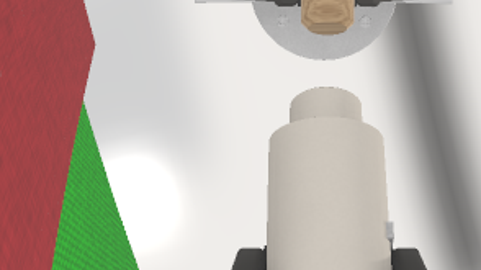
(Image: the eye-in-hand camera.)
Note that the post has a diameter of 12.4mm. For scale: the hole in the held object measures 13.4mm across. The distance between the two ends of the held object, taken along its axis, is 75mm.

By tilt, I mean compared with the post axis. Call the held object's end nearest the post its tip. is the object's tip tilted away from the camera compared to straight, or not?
yes
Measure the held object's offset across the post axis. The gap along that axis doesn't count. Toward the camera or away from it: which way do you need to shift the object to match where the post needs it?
Toward
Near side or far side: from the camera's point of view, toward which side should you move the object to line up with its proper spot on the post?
Near side
